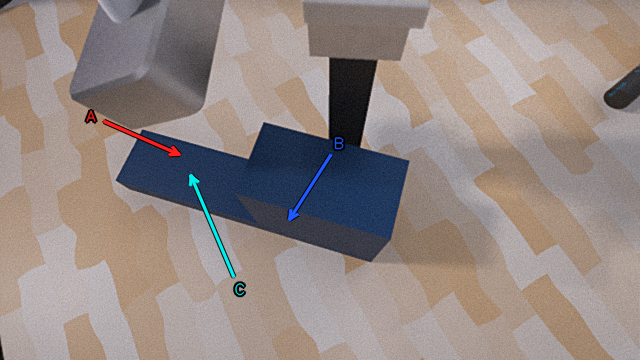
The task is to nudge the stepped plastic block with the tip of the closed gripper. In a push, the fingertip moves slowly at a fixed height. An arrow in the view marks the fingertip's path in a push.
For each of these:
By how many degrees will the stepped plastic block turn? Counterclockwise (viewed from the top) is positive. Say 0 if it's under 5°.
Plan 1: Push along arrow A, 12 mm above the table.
0
